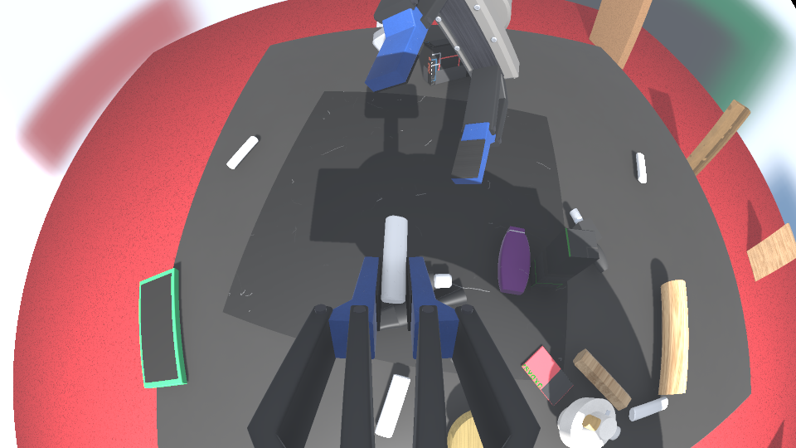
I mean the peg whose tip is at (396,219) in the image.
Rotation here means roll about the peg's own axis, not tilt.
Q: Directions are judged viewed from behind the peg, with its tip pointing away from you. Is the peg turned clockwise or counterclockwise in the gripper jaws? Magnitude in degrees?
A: 17° clockwise

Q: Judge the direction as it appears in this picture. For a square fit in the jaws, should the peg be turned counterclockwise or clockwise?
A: counterclockwise

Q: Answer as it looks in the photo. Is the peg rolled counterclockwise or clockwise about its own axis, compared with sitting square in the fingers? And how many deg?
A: 17° clockwise
